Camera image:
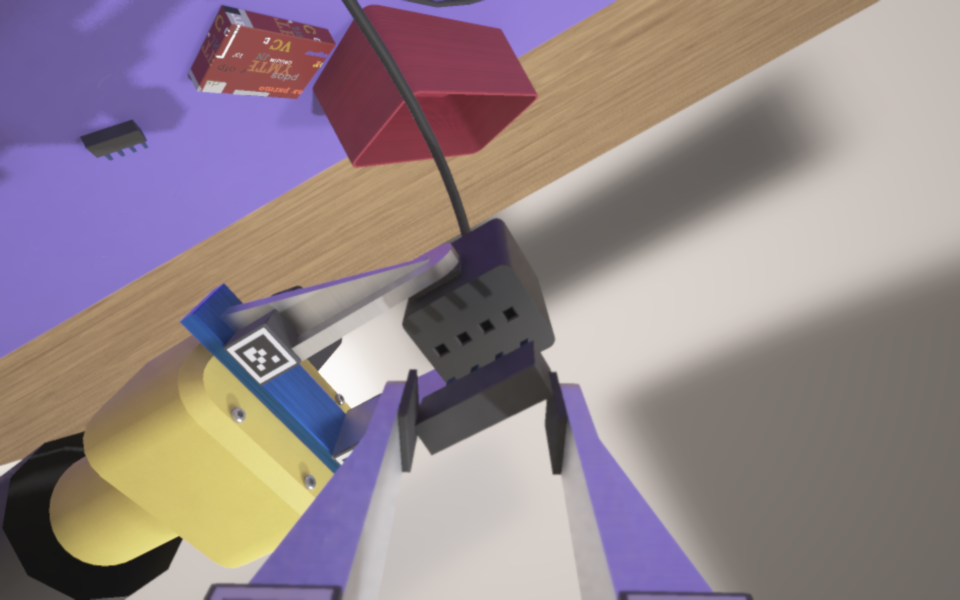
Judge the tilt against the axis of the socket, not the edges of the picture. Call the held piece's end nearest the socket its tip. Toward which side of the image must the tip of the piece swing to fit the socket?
Left
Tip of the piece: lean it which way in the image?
Left
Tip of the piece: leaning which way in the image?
Right
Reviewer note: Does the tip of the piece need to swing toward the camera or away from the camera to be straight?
The tip needs to swing 11° toward the camera.
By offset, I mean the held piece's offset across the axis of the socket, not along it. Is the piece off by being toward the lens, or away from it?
Away from the lens, 3.2 mm.
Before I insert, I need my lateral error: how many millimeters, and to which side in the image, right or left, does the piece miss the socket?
3.8 mm, right
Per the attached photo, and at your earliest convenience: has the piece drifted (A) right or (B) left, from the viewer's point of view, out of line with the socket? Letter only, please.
A
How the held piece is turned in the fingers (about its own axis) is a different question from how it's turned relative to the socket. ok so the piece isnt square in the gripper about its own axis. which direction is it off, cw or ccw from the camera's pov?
ccw
